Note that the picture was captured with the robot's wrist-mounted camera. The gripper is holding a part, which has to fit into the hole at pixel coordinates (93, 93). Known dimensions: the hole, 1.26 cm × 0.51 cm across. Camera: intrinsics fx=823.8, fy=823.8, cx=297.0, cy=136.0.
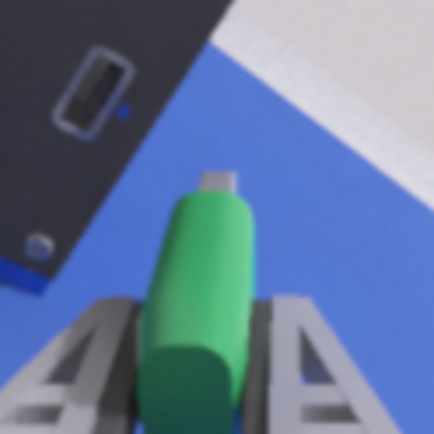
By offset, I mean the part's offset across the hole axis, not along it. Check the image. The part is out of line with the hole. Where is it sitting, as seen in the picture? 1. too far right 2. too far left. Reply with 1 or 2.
1
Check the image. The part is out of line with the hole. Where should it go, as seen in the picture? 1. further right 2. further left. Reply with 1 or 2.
2
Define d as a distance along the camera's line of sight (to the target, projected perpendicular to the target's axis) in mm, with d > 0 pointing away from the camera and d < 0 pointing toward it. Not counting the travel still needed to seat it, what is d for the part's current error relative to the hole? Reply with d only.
5
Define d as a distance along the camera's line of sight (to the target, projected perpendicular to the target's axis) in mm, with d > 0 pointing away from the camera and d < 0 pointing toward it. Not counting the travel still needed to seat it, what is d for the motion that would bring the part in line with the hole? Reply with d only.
-5
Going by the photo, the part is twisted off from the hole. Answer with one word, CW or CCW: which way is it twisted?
CCW
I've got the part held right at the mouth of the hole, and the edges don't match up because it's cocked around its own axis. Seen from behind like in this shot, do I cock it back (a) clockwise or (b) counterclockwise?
a
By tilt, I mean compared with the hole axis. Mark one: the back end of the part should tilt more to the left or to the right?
right
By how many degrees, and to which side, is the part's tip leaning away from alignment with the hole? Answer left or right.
4 degrees, right
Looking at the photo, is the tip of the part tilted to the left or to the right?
To the right.
